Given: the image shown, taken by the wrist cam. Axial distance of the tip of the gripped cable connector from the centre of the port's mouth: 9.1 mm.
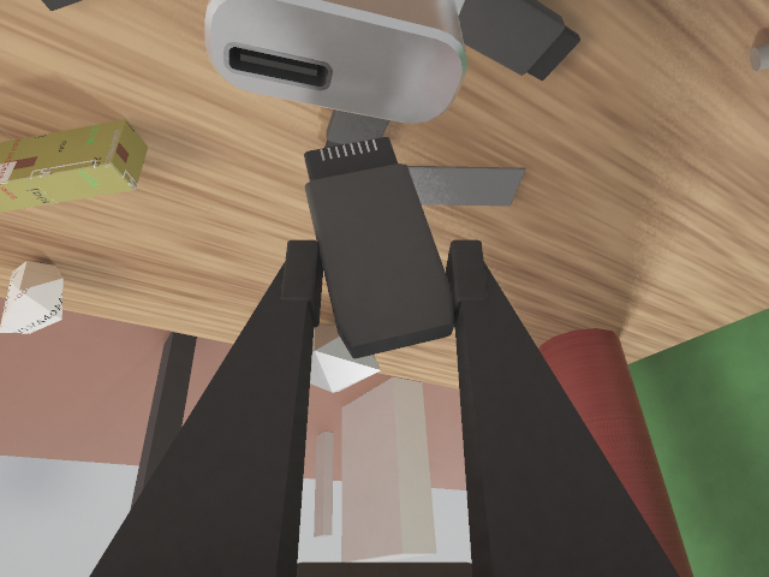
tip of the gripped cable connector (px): [347, 150]
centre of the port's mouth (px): [279, 67]
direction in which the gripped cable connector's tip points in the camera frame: [-0.25, -0.86, 0.44]
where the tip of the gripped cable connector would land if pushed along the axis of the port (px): [347, 125]

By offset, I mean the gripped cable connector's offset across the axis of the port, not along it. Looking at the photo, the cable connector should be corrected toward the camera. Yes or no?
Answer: Yes

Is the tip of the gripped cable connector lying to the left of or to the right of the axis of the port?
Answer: right

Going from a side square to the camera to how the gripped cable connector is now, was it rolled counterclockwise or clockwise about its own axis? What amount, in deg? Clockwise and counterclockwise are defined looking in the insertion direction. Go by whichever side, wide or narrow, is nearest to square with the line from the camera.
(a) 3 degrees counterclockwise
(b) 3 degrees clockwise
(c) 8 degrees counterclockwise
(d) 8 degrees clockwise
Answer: d

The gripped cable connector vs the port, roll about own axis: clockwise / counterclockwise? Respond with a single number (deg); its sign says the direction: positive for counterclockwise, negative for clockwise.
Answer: 15

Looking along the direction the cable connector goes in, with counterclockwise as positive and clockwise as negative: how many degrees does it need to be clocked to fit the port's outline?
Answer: -15°

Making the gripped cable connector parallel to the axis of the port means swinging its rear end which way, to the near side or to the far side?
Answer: near side
